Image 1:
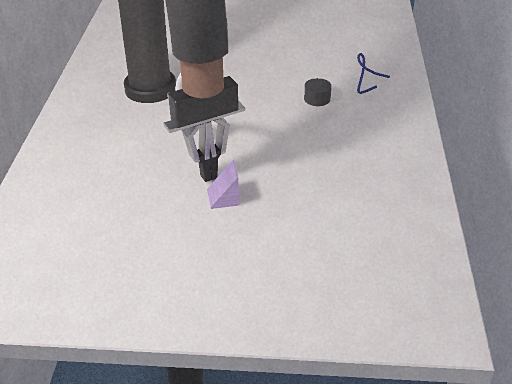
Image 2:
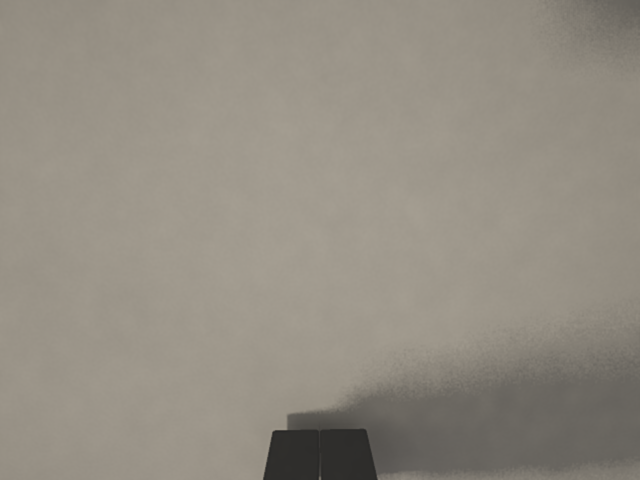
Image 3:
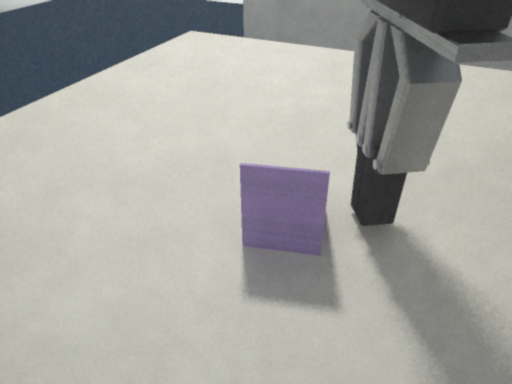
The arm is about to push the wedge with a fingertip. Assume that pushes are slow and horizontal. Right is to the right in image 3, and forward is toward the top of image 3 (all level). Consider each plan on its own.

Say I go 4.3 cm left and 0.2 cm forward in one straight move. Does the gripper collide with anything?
Yes.

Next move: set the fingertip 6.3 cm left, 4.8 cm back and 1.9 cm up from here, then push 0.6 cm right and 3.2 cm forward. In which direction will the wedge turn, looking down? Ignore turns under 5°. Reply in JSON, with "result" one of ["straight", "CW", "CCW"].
{"result": "CW"}
